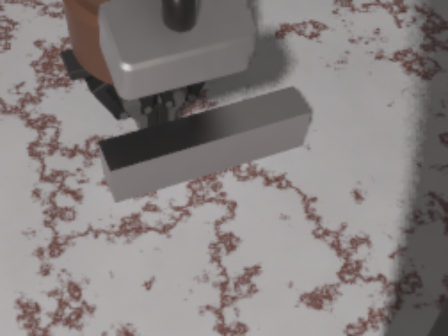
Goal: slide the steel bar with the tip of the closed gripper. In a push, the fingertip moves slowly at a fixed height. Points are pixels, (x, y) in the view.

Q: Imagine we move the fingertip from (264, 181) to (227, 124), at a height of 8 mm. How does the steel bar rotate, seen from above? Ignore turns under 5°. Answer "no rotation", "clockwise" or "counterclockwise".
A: counterclockwise
